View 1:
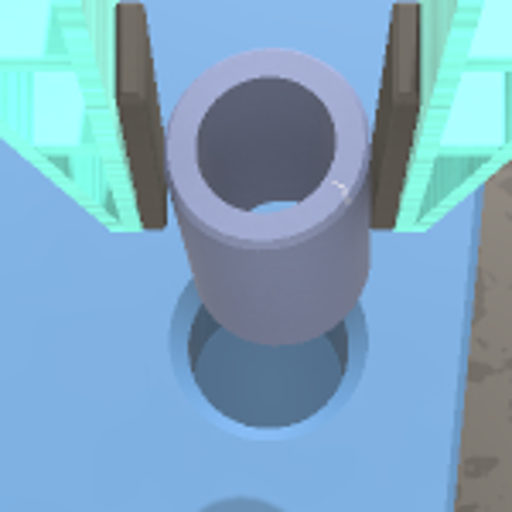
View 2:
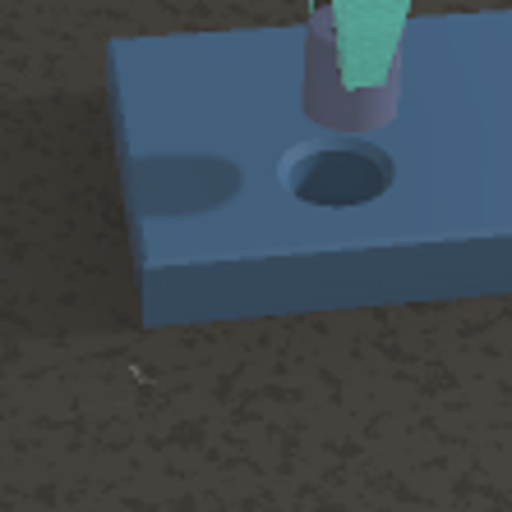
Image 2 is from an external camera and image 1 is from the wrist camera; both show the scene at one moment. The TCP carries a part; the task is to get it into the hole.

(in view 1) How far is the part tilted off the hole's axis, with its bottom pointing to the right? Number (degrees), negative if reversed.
+4.9

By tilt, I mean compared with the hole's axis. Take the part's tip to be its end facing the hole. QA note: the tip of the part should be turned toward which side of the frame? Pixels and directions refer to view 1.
Left

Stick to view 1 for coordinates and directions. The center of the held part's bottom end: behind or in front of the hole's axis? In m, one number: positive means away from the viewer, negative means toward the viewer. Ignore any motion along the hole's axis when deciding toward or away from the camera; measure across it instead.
+0.0020

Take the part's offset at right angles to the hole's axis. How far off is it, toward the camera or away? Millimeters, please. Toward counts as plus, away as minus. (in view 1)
-2.0 mm

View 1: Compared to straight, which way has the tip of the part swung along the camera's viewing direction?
Toward the camera

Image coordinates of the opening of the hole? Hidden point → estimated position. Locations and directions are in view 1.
(268, 341)

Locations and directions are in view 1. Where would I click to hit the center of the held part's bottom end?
(281, 258)

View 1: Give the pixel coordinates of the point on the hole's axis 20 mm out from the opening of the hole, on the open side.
(268, 257)

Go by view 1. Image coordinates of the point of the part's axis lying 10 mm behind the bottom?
(273, 200)

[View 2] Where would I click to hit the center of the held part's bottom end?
(349, 107)

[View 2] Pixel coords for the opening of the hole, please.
(336, 170)

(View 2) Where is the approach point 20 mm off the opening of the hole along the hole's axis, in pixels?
(337, 86)

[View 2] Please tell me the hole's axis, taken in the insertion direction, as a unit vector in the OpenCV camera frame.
[-0.07, 0.81, 0.59]

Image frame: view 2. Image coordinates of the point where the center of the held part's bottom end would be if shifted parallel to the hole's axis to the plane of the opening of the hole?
(348, 173)

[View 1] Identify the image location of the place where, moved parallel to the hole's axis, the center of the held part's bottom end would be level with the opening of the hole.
(279, 323)

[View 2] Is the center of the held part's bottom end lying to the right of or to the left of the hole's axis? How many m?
0.0022 m right

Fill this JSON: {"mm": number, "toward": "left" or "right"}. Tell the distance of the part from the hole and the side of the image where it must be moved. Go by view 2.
{"mm": 2.2, "toward": "left"}

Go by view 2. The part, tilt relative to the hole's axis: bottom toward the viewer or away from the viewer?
toward

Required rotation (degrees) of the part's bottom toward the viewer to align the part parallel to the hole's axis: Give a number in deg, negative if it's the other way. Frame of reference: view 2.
-5.6
